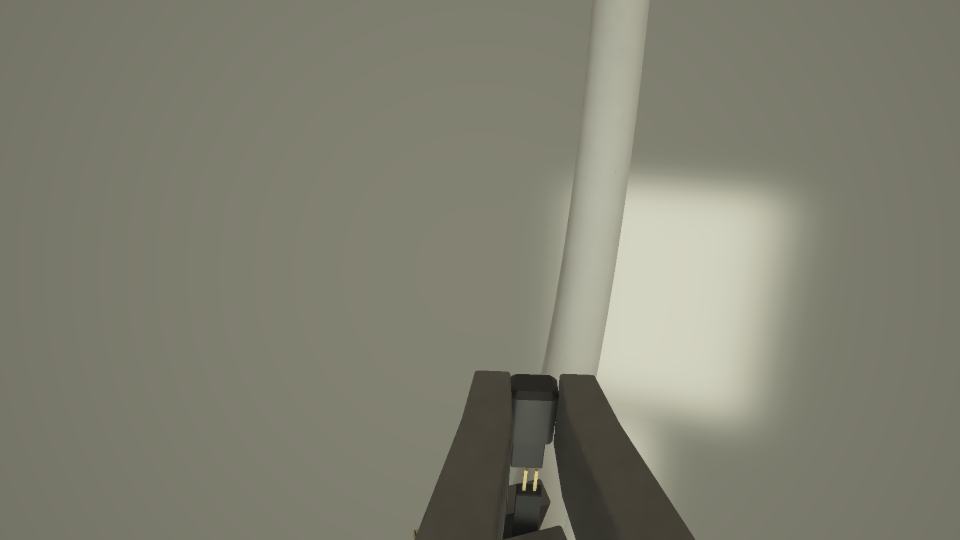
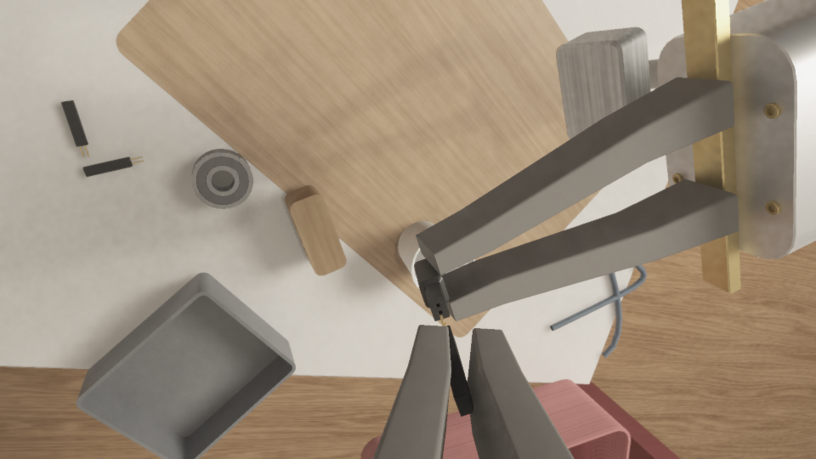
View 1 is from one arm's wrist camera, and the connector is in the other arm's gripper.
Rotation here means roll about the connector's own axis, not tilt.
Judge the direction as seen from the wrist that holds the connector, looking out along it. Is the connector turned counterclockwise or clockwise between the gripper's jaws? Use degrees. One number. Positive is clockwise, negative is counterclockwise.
-21

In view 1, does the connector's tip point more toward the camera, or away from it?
toward

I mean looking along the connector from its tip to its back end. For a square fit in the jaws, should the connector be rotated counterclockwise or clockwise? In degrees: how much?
21° counterclockwise

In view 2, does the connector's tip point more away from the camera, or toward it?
away

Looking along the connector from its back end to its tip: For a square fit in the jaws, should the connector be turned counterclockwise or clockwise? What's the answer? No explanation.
clockwise

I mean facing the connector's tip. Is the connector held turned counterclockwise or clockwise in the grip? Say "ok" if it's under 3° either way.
clockwise
